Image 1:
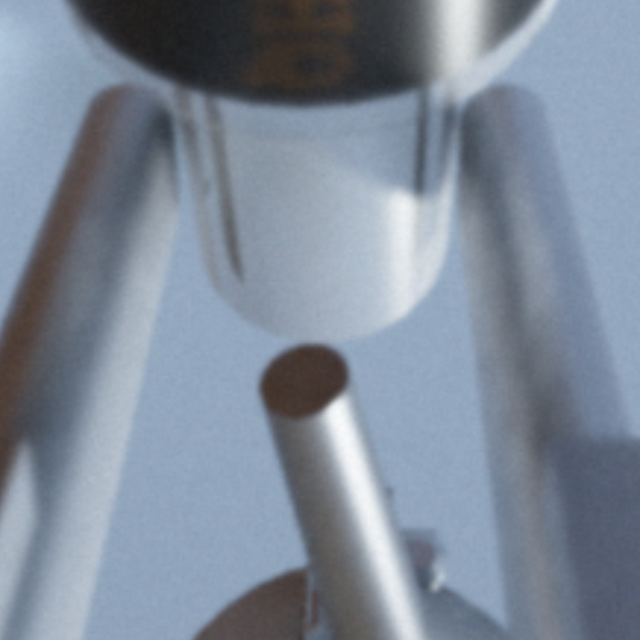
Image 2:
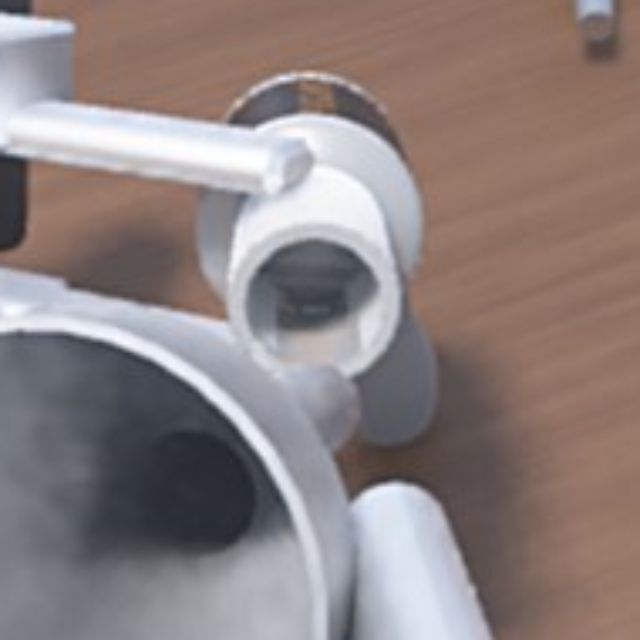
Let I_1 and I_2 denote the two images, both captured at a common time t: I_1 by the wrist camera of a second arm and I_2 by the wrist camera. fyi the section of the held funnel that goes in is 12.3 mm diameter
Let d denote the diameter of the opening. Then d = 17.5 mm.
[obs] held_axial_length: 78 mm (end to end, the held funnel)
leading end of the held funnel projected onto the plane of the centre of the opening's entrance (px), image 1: [293, 230]
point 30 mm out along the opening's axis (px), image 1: [329, 378]
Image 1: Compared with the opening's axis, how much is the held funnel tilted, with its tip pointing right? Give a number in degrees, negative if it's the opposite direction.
-9
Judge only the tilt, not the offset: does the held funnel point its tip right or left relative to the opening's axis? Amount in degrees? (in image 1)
left, 9°
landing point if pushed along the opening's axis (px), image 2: [311, 324]
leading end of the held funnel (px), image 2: [315, 406]
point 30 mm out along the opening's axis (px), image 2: [318, 383]
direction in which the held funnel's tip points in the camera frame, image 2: [0.31, -0.09, 0.95]
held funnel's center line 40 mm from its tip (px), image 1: [369, 594]
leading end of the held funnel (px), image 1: [304, 380]
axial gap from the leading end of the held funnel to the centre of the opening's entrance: 30.1 mm
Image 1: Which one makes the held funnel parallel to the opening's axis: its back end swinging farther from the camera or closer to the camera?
farther
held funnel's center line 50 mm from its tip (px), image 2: [180, 502]
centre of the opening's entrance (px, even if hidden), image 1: [323, 229]
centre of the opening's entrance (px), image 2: [313, 304]
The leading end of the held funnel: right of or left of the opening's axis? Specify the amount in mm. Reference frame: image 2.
left, 0.4 mm
